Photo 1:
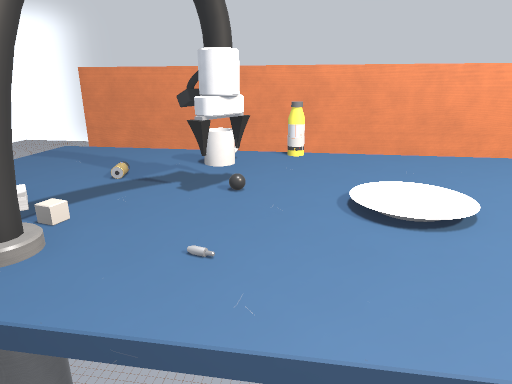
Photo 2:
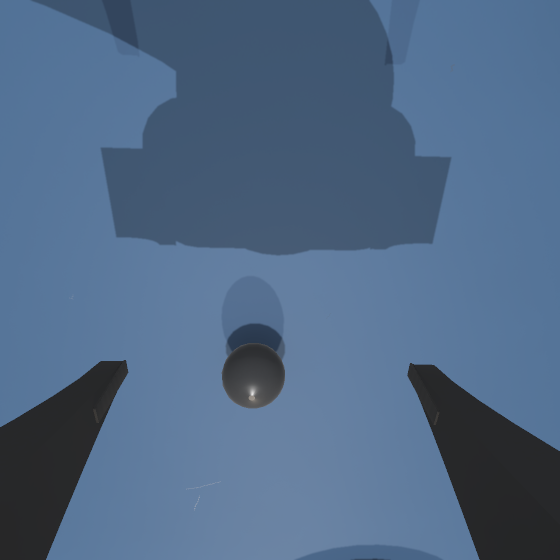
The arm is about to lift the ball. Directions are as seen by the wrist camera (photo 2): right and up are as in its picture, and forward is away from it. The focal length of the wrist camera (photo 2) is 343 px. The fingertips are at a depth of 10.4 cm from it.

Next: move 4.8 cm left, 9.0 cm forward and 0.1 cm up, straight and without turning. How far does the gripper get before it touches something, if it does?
About 8.0 cm

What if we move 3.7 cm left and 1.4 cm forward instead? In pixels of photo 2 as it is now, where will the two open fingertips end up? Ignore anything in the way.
(36, 355) and (286, 358)

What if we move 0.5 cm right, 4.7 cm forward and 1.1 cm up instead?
(185, 312) and (378, 315)

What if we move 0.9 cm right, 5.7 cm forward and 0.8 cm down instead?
(201, 352) and (383, 354)

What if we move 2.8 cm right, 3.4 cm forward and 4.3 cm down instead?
(235, 452) and (446, 453)

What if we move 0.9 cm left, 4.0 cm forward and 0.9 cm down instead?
(149, 363) and (351, 365)

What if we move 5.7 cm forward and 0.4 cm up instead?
(181, 326) and (363, 329)

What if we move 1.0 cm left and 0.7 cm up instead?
(95, 342) and (377, 345)
